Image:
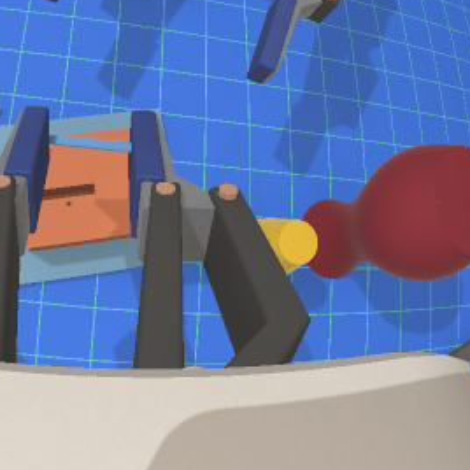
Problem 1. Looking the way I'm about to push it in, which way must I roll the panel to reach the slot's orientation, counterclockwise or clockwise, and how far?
Counterclockwise, 12°.
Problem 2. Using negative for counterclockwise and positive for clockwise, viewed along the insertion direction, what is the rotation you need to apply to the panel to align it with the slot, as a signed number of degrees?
-12°
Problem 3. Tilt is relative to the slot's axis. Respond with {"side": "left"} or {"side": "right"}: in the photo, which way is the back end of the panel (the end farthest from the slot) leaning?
{"side": "right"}
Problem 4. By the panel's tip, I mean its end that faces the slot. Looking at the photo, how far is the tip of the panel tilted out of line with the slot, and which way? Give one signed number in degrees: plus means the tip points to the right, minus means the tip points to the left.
-7°
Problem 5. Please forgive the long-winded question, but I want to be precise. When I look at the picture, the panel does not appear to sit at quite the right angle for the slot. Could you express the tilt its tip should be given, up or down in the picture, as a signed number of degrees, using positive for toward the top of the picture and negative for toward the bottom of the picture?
-17°
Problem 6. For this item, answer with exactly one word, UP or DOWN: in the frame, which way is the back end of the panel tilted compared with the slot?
DOWN
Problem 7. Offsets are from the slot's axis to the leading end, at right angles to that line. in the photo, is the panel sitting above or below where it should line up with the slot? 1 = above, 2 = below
1
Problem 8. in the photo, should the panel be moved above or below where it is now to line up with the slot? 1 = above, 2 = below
2
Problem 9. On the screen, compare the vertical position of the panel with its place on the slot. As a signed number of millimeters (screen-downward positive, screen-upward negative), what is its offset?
-10.0 mm
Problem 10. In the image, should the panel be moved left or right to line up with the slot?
Right
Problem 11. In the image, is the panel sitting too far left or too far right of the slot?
Left
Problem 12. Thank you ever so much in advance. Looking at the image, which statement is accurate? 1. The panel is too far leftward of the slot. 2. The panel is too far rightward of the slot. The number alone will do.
1
